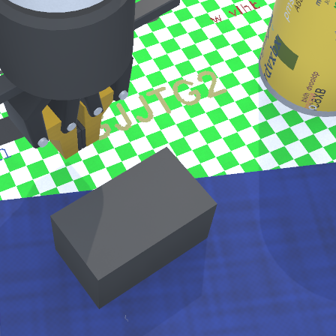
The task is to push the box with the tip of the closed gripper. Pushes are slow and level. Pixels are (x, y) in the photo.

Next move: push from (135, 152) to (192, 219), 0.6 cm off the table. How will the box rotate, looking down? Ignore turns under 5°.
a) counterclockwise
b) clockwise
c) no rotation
b
